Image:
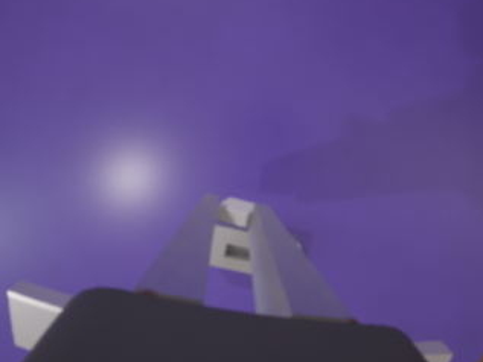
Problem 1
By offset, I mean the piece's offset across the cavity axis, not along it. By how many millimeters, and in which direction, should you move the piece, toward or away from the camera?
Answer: 30 mm away from the camera
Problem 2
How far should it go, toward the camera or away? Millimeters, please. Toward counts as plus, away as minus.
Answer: -30 mm
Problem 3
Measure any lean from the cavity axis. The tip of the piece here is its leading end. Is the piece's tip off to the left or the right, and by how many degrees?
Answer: The right, 10.7°
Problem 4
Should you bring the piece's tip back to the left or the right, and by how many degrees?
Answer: The left, 10.7°
